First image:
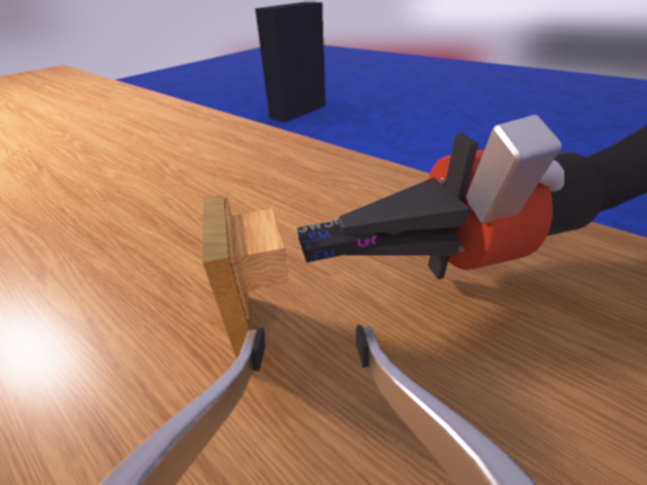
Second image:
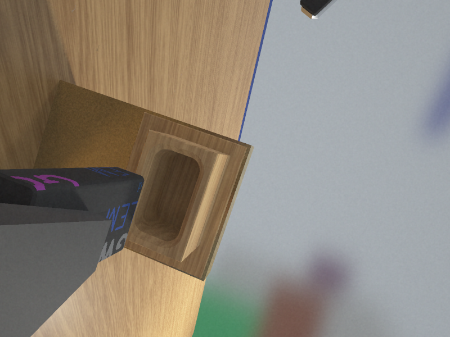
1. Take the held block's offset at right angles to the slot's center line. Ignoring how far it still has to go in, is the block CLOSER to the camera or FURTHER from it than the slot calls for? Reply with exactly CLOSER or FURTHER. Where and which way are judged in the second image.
FURTHER
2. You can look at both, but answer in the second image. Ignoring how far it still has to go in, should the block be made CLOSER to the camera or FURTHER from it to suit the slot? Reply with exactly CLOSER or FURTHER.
CLOSER
